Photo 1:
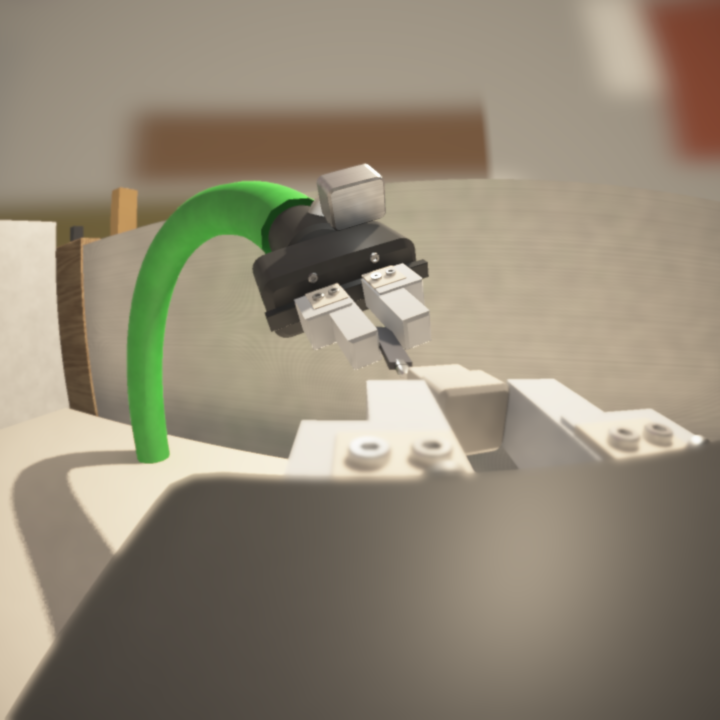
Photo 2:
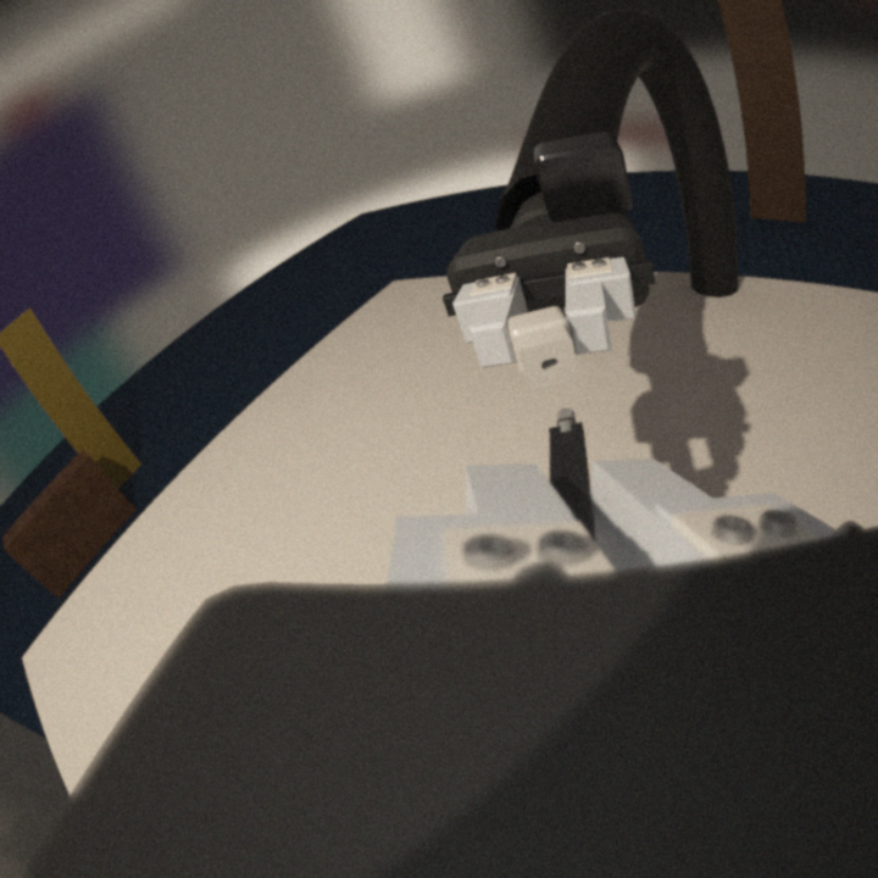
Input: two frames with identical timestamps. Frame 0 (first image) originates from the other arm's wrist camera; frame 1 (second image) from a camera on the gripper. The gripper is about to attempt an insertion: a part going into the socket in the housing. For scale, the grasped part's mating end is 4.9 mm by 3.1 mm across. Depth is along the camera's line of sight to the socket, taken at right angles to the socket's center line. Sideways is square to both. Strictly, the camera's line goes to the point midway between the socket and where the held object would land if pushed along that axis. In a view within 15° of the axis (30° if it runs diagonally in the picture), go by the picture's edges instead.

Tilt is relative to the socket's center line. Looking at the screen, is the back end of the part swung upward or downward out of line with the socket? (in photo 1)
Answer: upward
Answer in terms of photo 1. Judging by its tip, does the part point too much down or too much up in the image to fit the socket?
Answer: down
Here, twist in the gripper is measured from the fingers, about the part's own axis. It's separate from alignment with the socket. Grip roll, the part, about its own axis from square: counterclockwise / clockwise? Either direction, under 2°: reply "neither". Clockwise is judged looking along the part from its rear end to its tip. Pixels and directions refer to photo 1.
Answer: counterclockwise
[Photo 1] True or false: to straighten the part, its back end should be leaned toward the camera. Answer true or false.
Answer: true
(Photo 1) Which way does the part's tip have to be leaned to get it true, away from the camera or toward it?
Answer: Away
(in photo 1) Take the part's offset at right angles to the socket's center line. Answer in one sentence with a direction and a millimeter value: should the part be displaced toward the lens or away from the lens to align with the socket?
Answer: It should be displaced 1.5 mm toward the lens.
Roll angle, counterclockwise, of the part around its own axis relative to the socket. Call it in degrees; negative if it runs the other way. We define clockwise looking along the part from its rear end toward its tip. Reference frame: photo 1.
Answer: 1
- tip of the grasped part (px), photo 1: [406, 375]
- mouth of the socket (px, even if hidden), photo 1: [433, 390]
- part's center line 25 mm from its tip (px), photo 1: [393, 352]
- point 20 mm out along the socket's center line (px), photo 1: [408, 371]
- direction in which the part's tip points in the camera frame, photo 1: [0.08, 0.33, -0.94]
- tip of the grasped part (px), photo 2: [565, 410]
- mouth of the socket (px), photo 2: [549, 364]
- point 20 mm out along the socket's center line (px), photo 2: [562, 399]
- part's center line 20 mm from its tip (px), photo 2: [568, 455]
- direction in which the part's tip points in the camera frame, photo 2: [0.20, -0.55, 0.81]
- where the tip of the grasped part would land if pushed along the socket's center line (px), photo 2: [551, 370]
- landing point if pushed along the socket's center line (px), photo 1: [433, 397]
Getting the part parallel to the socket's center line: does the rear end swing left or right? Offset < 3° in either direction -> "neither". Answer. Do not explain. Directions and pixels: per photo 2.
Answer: right
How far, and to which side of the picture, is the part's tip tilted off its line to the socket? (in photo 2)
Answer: 7° to the right
